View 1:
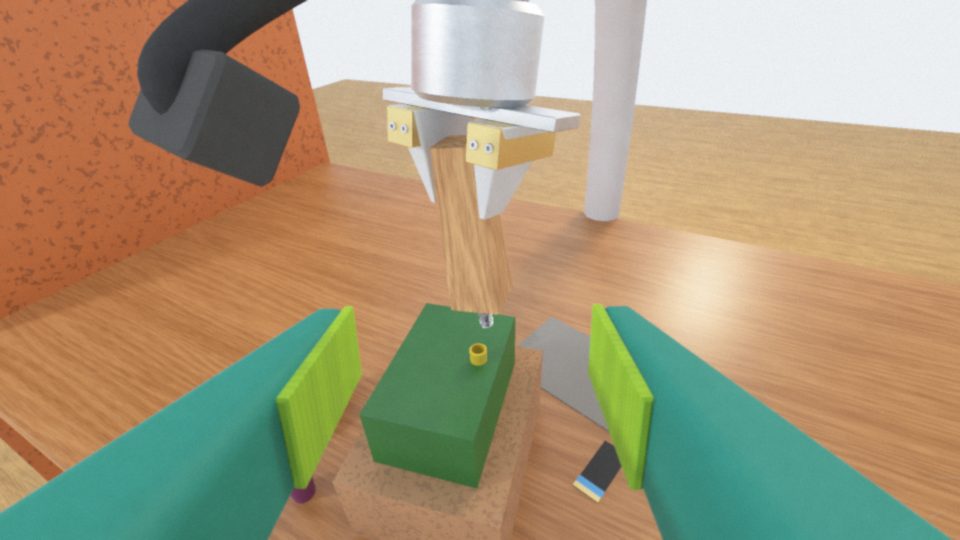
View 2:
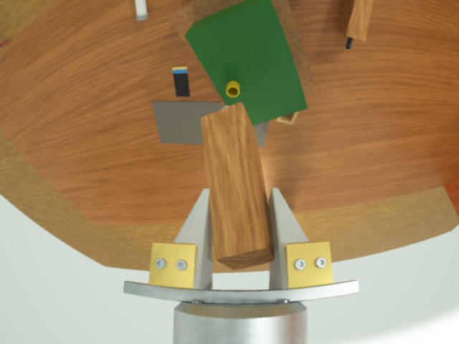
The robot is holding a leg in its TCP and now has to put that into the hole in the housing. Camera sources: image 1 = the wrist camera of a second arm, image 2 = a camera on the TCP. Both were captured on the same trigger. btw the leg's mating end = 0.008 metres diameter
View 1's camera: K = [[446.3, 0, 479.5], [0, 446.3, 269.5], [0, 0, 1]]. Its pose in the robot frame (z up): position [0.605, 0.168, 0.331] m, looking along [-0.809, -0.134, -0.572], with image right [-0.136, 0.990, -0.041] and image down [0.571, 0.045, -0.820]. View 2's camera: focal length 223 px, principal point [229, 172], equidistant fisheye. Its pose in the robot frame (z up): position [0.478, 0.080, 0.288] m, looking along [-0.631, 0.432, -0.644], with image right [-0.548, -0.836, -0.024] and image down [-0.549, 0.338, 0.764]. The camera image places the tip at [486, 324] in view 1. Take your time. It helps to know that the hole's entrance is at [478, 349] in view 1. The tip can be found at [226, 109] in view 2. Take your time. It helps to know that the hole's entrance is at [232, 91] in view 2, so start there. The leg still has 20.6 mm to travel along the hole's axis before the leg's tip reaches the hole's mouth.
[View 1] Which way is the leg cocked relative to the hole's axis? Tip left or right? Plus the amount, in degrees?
right, 5°
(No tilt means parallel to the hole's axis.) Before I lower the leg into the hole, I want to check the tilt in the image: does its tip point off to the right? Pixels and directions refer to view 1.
Yes
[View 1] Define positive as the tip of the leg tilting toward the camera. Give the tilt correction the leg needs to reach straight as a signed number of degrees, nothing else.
-4
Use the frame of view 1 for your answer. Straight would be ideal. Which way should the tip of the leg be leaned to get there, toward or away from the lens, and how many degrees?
Away from the lens, 4°
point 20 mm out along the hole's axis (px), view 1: [476, 325]
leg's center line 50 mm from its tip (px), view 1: [475, 253]
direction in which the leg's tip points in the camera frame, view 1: [0.13, 0.85, 0.51]
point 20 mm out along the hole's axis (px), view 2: [232, 104]
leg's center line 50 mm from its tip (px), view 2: [233, 156]
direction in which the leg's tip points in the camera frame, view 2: [-0.09, -0.76, 0.65]
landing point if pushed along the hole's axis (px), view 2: [227, 96]
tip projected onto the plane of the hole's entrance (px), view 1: [487, 348]
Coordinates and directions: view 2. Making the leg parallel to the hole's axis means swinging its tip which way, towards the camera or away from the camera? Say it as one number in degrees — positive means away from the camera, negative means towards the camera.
-1
